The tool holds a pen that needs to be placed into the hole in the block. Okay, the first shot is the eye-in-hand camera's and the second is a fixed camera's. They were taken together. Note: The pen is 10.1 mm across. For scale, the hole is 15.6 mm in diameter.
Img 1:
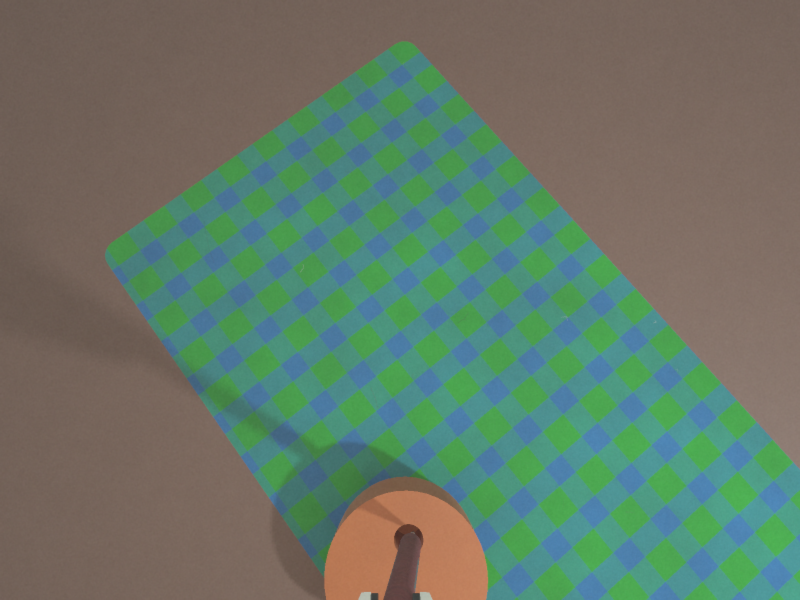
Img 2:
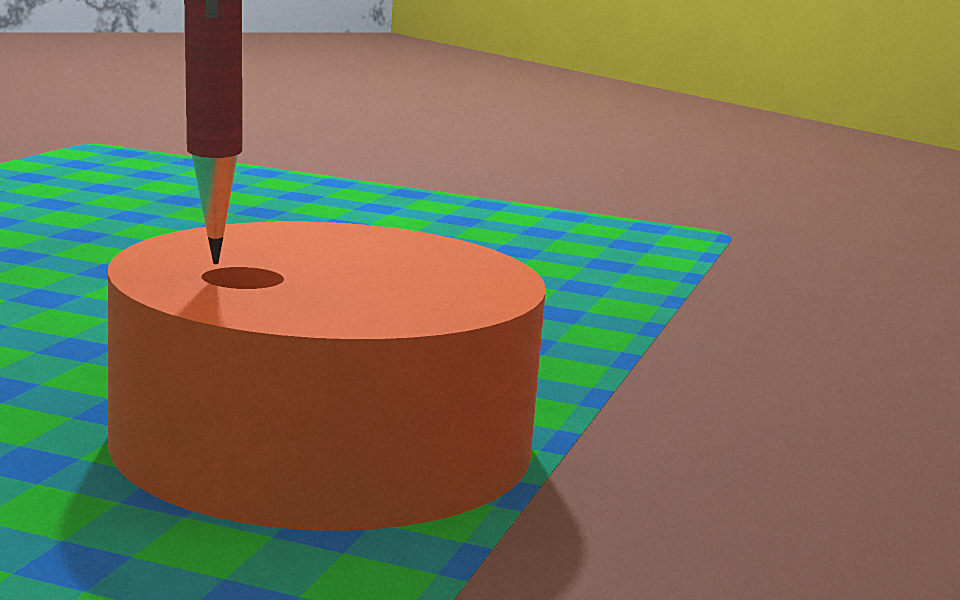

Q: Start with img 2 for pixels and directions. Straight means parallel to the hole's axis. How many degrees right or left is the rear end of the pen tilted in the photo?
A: 2° left.

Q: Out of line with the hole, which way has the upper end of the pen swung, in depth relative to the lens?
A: Toward the lens

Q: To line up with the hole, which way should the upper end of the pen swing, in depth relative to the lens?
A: Away from the lens

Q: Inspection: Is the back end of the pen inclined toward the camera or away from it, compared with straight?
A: The back end is inclined 6° toward the camera.

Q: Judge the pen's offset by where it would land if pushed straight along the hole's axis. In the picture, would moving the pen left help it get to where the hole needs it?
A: No
